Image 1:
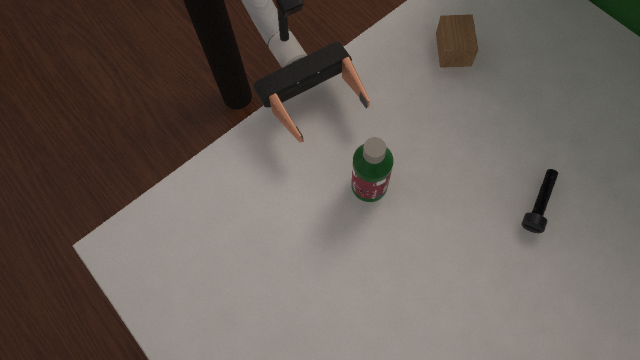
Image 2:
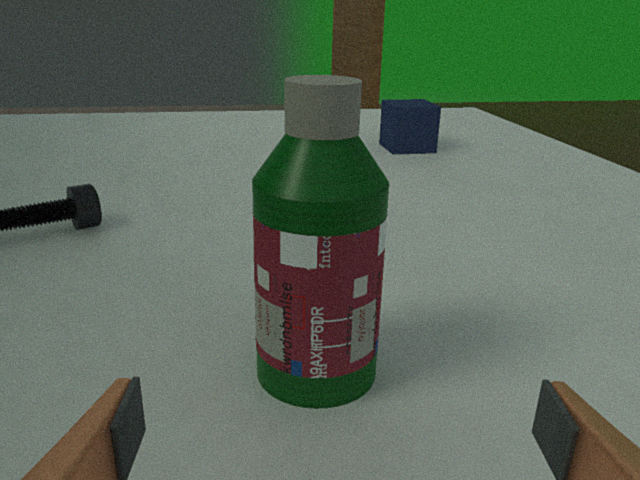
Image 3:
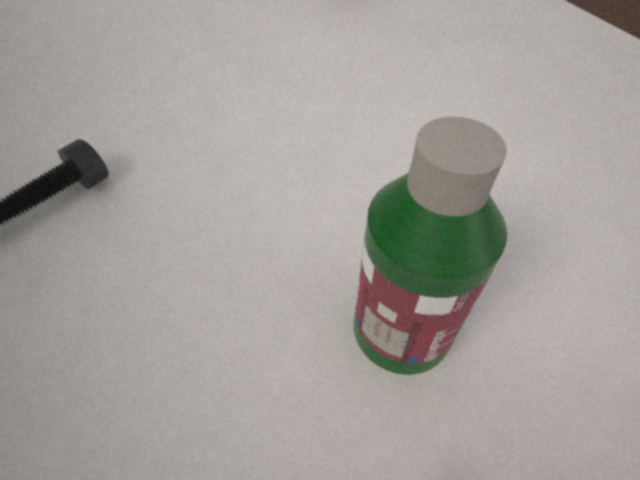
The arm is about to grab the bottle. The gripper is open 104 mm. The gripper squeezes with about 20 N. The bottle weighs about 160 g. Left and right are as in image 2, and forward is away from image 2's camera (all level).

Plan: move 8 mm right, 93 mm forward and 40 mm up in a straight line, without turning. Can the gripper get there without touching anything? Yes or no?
Yes
